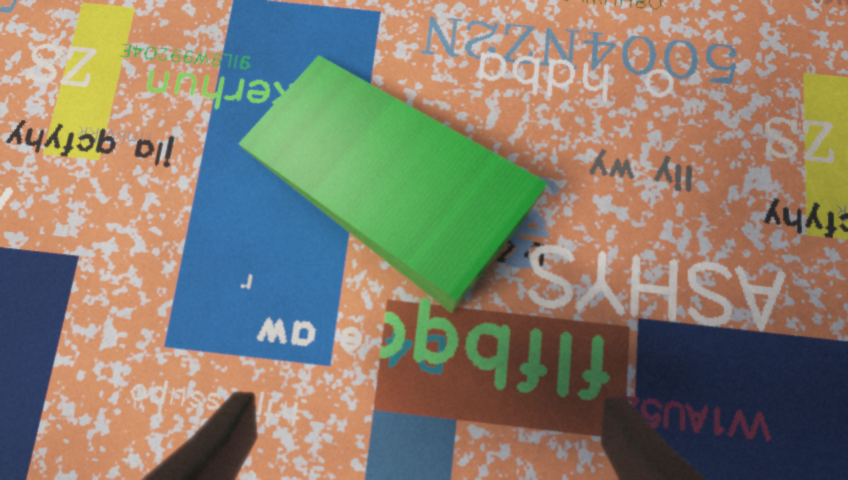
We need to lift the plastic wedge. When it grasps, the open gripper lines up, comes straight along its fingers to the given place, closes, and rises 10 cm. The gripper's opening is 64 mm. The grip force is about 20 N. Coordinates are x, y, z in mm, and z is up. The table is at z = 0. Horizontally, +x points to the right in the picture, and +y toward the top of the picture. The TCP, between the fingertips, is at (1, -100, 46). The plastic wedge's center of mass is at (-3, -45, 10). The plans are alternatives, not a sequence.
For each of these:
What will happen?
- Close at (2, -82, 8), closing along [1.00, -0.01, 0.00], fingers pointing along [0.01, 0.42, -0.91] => The fingers miss it, and close on air.
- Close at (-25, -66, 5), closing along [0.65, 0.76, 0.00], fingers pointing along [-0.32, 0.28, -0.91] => A finger hits the plastic wedge on the way in.
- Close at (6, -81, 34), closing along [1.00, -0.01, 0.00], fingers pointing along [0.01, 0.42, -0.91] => The fingers miss it, and close on air.
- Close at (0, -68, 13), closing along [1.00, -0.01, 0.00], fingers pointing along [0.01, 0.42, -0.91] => It slips out as the fingers close.
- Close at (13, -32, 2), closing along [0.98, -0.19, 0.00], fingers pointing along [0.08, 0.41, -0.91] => A finger hits the plastic wedge on the way in.
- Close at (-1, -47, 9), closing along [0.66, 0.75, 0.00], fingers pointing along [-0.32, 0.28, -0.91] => It's held firmly, and lifts cleanly.
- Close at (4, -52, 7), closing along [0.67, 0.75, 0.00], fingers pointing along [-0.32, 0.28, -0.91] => It's held firmly, and lifts cleanly.
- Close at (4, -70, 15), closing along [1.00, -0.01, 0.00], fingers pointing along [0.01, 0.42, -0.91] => It slips out as the fingers close.
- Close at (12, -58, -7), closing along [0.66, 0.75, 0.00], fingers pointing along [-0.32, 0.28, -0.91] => A finger hits the table on the way in.
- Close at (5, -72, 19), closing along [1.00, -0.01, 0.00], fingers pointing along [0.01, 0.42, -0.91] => A finger catches its edge, and pushes it aside.
